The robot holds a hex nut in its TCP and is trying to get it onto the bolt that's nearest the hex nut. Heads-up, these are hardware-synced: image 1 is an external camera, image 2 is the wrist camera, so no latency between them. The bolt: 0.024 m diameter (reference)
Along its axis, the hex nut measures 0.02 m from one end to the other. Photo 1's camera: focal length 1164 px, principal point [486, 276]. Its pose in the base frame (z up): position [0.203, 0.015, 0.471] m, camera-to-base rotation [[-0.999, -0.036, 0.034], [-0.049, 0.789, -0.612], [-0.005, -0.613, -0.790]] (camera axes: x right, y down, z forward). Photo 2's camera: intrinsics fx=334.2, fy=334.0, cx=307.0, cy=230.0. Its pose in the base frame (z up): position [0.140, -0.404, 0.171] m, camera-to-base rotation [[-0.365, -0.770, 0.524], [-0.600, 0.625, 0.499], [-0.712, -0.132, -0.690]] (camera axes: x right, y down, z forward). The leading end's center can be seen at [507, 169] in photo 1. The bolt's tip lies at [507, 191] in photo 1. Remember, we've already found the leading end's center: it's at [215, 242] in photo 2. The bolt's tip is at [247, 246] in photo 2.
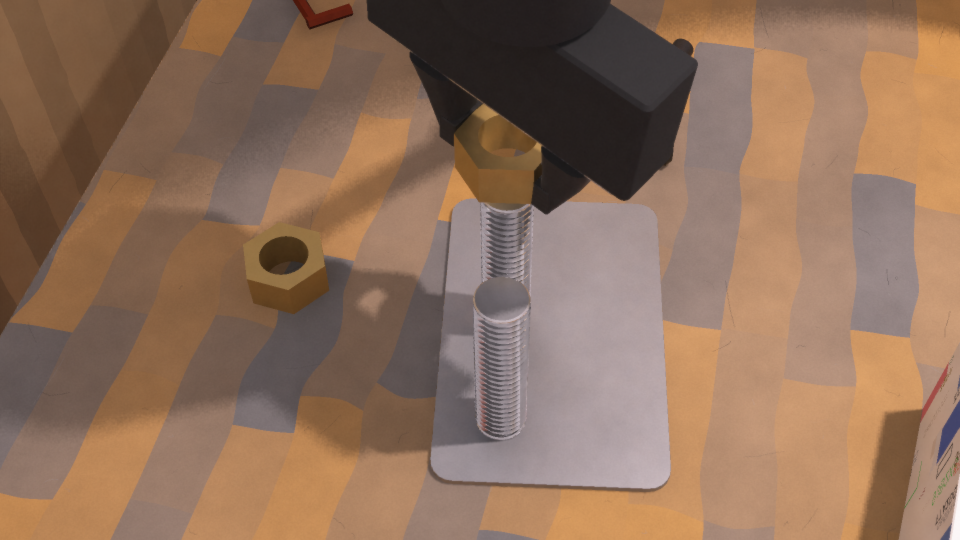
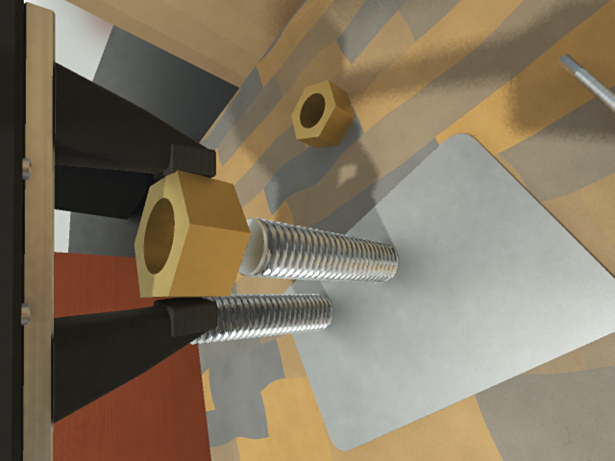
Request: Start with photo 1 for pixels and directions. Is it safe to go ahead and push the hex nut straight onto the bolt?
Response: Yes. It's lined up and straight, so guide it straight on.
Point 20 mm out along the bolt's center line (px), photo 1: [507, 159]
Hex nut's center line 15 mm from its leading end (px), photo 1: [507, 144]
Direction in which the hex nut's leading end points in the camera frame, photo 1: [0.00, 0.61, 0.79]
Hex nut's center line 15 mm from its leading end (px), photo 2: [174, 237]
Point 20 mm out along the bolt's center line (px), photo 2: [199, 240]
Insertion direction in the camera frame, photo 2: [0.71, 0.13, 0.69]
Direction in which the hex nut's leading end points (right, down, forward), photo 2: [0.71, 0.13, 0.69]
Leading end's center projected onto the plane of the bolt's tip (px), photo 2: [247, 246]
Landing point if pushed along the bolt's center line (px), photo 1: [507, 191]

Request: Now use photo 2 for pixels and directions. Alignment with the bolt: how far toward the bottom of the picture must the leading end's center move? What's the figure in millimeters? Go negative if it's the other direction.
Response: 0
